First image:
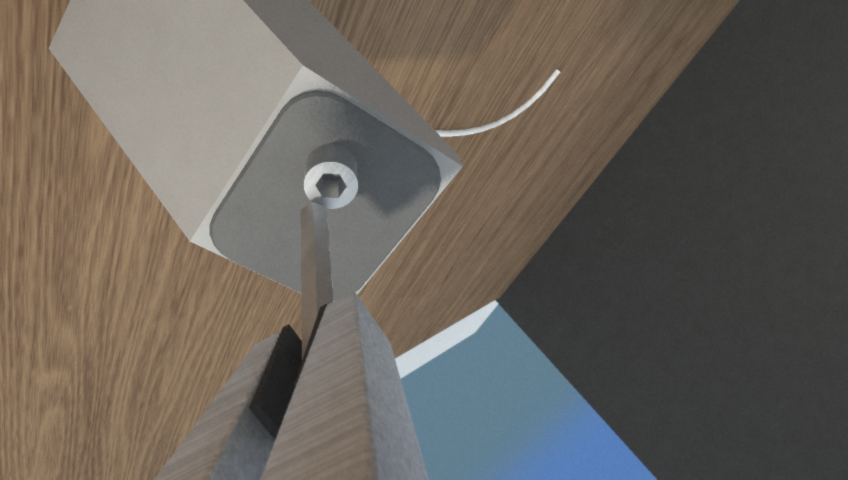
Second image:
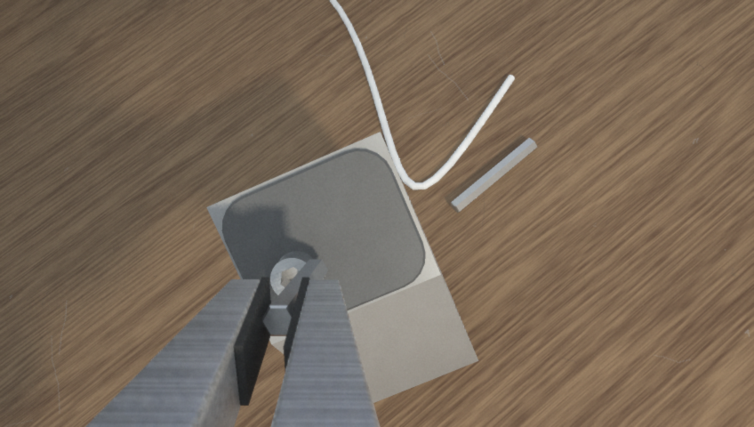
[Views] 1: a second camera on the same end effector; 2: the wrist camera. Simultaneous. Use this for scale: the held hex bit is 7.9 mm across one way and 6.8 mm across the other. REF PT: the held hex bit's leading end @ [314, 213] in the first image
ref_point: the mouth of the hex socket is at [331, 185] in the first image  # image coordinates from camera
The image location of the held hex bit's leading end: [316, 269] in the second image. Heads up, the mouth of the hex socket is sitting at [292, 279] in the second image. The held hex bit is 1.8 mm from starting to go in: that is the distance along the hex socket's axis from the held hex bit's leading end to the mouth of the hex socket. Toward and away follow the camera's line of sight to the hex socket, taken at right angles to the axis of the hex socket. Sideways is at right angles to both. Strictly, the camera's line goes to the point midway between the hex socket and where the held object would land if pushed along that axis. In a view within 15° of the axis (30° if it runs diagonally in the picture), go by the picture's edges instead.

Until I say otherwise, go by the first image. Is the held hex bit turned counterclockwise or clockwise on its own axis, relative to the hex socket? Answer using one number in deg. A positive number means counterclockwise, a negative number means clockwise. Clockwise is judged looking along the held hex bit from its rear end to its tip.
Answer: -23

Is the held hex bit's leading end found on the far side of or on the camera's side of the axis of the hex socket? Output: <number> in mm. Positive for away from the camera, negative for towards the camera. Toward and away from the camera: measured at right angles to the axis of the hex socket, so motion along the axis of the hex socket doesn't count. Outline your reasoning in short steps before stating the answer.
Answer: The first image: tip at [314, 213], hex socket at [331, 185]
The second image: tip at [316, 269], hex socket at [292, 279]
Let g be the gap along the axis, d the offset away from the first image's camera, and s the offset to the right in the first image
s ≈ -4.1 mm
In the first image it looks 7.5 mm out along the axis: 0.49 g + 0.87 d + 0.02 s = 7.5
In the second image it looks -6.4 mm out along the axis: 0.29 g - 0.95 d - 0.09 s = -6.4
Solving: g = 1.8 mm, d = 7.7 mm
Answer: +7.7

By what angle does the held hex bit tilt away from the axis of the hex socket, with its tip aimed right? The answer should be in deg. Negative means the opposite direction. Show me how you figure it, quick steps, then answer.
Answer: Tip at [314, 213]
30 mm back along its center line: [317, 284]
If it were straight, that would be at [310, 282]
The difference has a component of 6.4 px right
At about 4.44 px/mm, that's 6.4 / 4.44 = 1.4 mm
Its rear end leans asin(1.4 / 30) = 3° that way, so its tip points left
Answer: -3

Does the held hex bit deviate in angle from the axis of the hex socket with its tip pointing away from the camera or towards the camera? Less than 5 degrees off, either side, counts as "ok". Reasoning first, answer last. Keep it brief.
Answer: Tip at [314, 213]
30 mm back along its center line: [317, 284]
If it were straight, that would be at [310, 282]
The difference has a component of 2.4 px away from the camera
At about 3.48 px/mm, that's 2.4 / 3.48 = 0.7 mm
Its rear end leans asin(0.7 / 30) = 1° that way, so its tip points towards the camera
Answer: ok

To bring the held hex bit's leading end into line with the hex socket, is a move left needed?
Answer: no

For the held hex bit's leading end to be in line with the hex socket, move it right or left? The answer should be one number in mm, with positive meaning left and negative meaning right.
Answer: -4.1
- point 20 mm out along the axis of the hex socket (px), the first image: [330, 226]
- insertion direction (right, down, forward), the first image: [-0.11, -0.56, 0.82]
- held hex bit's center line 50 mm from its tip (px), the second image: [285, 311]
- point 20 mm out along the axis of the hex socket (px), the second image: [281, 297]
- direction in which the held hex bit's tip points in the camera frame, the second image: [0.04, -0.10, 0.99]
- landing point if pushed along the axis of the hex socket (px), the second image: [316, 268]
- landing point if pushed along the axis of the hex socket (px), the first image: [314, 210]

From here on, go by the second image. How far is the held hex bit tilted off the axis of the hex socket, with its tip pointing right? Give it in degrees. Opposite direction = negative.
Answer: +3

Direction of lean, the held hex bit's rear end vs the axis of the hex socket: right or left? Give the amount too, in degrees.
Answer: left, 3 degrees
